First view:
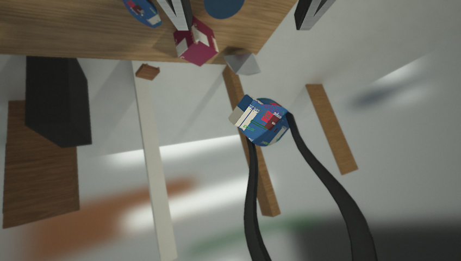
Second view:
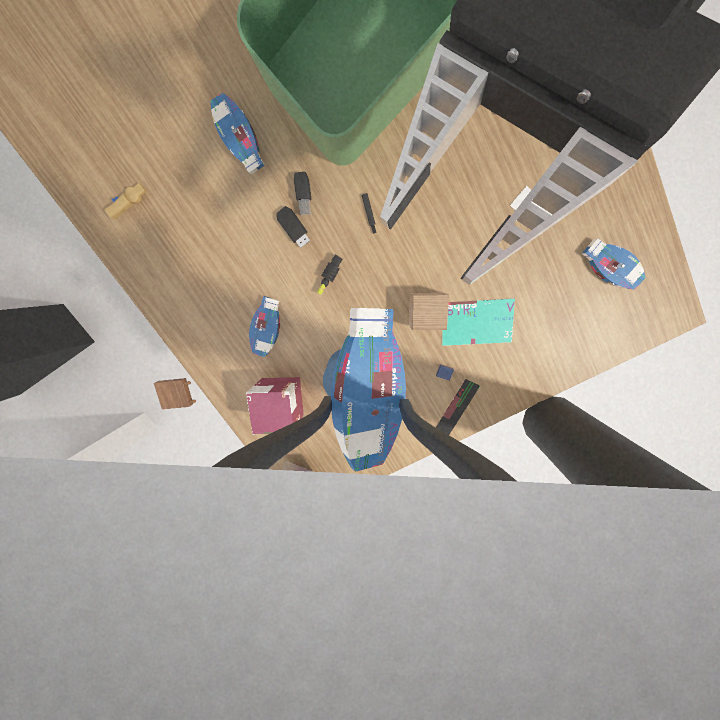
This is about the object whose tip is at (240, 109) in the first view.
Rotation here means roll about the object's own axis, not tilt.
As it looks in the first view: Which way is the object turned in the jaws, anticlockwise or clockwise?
Anticlockwise
